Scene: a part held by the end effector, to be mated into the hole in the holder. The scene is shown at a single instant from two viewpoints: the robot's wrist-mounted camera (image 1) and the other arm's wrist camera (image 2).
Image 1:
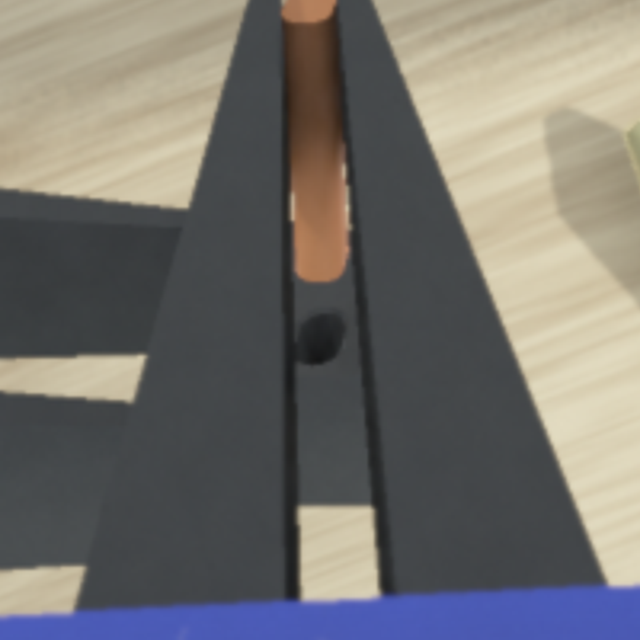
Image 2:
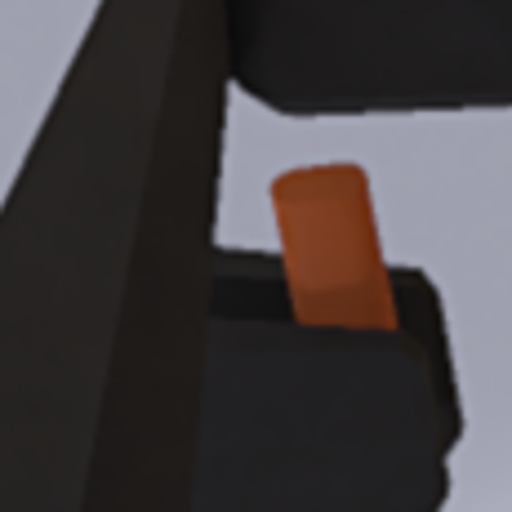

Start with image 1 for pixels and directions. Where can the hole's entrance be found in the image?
(319, 335)

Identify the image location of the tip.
(322, 259)

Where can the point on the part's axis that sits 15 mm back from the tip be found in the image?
(315, 127)

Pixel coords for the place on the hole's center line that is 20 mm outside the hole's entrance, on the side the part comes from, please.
(281, 181)

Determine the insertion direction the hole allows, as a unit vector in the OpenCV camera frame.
[0.20, 0.88, 0.43]

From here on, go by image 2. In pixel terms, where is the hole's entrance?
(351, 51)

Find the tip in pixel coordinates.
(318, 182)

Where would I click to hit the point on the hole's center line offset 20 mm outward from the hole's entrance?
(365, 288)

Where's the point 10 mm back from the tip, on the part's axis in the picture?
(339, 286)

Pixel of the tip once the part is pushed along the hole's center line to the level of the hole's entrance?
(308, 34)

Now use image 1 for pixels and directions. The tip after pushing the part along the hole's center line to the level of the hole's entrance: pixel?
(345, 356)

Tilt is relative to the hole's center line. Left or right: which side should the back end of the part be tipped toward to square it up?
Left

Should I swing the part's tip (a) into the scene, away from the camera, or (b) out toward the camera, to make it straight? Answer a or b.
a

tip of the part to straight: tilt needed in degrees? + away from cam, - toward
+3.5°

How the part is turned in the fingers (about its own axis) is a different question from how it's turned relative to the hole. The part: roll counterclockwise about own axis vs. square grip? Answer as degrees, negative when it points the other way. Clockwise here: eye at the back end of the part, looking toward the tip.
-10.7

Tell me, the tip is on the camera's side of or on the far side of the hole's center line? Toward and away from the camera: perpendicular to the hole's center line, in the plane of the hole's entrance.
Camera's side

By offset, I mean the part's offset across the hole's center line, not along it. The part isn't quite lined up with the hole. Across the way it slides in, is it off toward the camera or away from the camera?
toward

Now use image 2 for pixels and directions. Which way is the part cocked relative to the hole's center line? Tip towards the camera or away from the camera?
Towards

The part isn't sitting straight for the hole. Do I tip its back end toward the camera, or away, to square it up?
Toward
